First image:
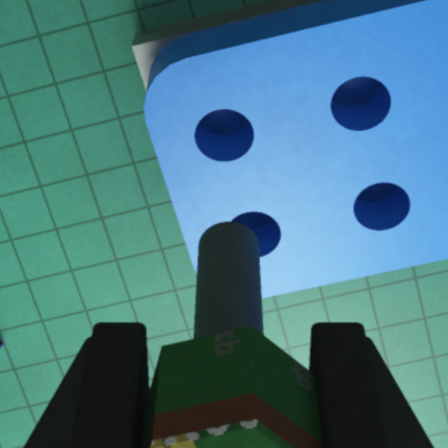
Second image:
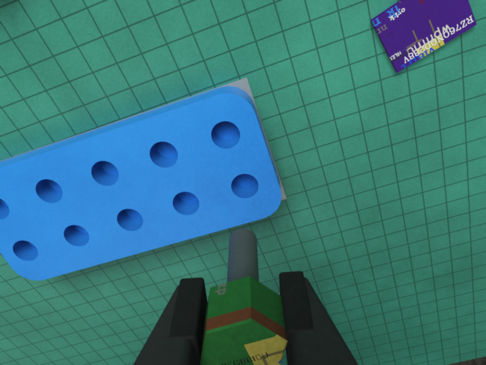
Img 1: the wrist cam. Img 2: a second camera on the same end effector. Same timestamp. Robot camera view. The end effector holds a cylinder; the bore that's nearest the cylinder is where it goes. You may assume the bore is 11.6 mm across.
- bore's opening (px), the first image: (224, 135)
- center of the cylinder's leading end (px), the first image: (228, 247)
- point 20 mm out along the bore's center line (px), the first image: (226, 189)
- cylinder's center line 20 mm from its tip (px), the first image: (228, 332)
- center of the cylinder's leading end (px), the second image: (242, 240)
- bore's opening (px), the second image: (244, 186)
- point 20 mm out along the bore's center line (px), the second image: (244, 210)
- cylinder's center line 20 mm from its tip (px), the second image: (242, 279)
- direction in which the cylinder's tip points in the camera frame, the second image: [0.00, -0.45, 0.90]
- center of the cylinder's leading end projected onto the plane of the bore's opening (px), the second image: (244, 188)
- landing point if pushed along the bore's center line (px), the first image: (224, 131)
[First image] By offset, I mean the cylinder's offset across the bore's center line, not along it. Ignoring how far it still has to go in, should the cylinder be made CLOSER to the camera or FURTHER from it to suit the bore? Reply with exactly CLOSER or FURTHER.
FURTHER
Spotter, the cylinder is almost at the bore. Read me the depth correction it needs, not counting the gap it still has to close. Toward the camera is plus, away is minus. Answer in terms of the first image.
-1.0 mm
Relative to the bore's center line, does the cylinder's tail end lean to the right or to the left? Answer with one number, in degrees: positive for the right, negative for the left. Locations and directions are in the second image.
1
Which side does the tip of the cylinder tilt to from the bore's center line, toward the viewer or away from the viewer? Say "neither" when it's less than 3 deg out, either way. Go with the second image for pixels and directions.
neither
